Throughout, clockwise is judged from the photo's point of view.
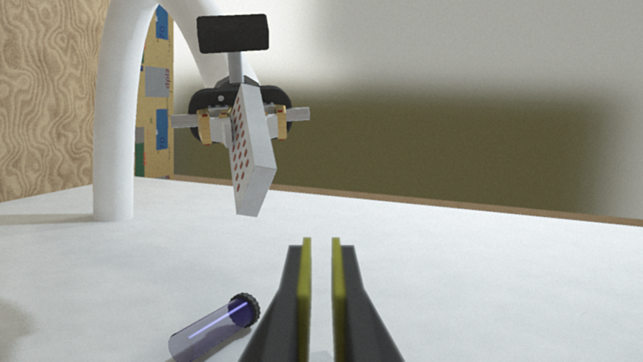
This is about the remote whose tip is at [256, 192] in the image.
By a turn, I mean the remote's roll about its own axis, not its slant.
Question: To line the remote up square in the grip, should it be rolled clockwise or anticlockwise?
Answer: anticlockwise
